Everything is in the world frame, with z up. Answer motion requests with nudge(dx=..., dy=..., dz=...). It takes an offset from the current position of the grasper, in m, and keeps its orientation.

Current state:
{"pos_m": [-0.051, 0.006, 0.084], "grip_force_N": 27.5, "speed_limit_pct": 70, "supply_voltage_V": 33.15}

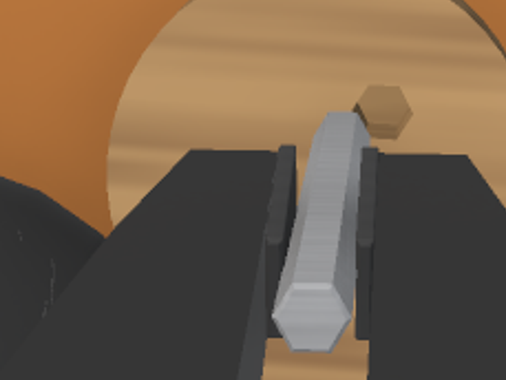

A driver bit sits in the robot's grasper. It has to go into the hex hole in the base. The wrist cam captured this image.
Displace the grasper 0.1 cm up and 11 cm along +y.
nudge(dx=0.000, dy=0.110, dz=0.001)
